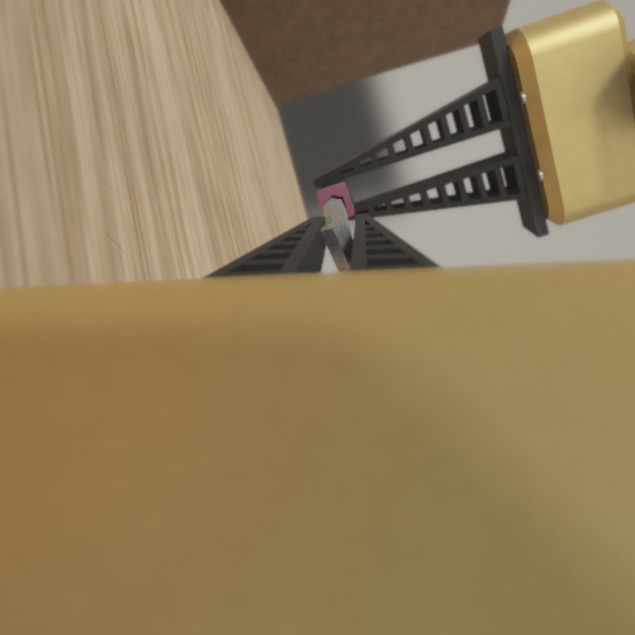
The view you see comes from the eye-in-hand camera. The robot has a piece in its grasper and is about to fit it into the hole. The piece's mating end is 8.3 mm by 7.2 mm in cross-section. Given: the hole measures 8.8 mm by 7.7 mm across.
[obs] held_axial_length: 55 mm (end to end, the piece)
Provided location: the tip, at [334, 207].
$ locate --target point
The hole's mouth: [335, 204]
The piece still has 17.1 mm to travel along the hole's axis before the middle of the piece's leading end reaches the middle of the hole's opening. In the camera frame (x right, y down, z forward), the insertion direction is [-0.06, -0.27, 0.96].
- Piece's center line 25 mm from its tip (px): [336, 220]
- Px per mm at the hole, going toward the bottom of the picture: 2.3
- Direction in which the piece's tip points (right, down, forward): [-0.11, -0.25, 0.96]
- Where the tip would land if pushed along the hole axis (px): [335, 200]
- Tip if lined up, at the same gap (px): [334, 212]
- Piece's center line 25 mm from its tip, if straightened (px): [332, 221]
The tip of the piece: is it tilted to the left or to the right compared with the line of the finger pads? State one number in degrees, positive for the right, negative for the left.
-4.4
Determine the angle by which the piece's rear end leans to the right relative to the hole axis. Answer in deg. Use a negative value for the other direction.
+2.7
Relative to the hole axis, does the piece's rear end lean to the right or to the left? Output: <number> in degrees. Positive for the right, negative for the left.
+2.7
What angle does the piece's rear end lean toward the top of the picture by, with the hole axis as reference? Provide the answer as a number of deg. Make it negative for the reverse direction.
+1.1
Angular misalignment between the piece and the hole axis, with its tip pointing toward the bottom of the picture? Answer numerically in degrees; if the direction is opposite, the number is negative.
+1.1
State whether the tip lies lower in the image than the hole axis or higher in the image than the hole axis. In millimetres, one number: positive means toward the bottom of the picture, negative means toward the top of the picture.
-2
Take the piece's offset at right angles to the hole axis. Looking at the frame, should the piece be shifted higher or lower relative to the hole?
Lower
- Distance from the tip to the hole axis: 2 mm
